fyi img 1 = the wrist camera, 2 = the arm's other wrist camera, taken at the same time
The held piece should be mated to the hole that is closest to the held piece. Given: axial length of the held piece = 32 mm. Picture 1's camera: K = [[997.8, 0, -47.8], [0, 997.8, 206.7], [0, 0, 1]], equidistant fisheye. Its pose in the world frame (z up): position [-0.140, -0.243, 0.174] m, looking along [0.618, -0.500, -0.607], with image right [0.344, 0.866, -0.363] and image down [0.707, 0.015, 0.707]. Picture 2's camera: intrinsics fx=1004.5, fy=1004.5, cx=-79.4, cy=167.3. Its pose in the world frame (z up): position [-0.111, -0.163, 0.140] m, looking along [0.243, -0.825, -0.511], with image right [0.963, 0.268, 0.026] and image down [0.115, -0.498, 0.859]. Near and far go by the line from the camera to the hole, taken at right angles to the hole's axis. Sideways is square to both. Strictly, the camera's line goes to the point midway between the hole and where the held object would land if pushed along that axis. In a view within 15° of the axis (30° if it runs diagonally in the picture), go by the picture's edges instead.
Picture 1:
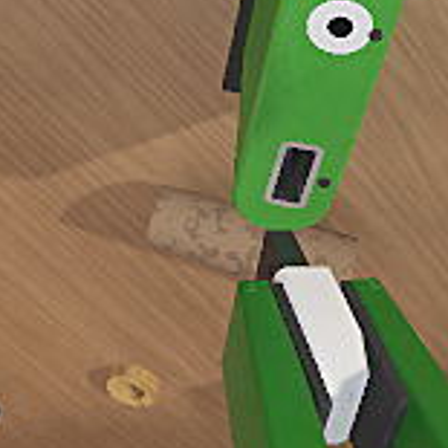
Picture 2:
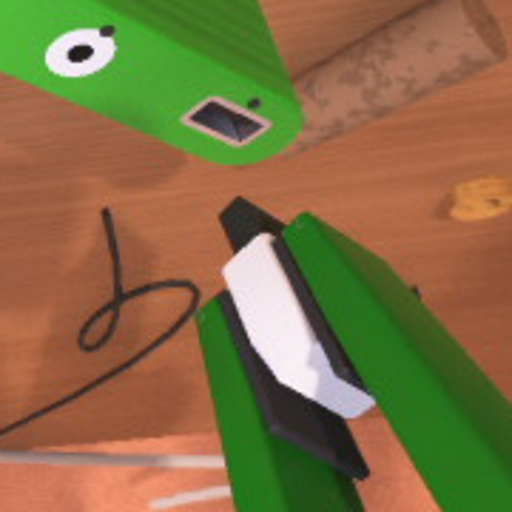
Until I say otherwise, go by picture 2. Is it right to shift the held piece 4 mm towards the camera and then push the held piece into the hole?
Not yet. Tilt the held piece's back end 4 degrees left and 22 degrees away from the camera, pivoting on its tip. Then make that move, and slide it straight in.
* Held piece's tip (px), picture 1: (271, 262)
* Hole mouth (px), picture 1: (293, 175)
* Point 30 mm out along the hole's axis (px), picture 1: (285, 327)
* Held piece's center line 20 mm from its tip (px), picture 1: (308, 347)
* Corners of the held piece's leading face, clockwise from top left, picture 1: (264, 229), (292, 229), (278, 293), (251, 293)
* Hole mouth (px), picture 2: (226, 122)
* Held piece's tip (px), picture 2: (257, 223)
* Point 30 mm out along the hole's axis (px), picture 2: (286, 296)
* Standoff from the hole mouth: 16 mm
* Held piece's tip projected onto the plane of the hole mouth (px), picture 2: (227, 135)
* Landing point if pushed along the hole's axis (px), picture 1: (276, 185)
